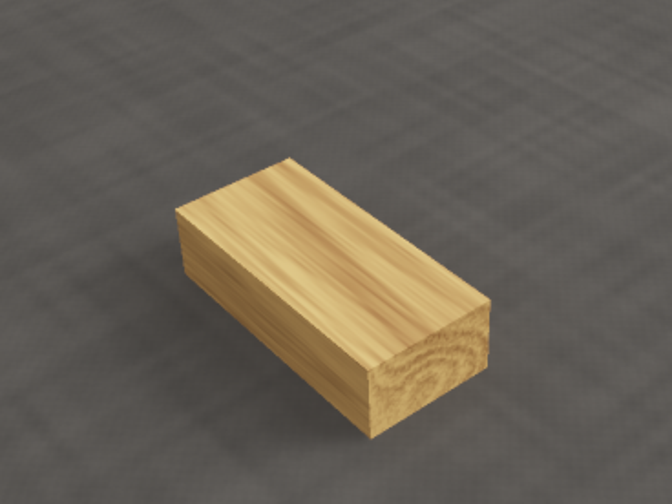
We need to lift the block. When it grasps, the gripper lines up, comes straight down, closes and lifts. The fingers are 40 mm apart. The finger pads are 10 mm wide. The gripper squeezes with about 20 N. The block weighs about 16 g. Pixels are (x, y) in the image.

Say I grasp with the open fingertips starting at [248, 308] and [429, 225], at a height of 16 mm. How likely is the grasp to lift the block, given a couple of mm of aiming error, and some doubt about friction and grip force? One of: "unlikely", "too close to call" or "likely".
too close to call
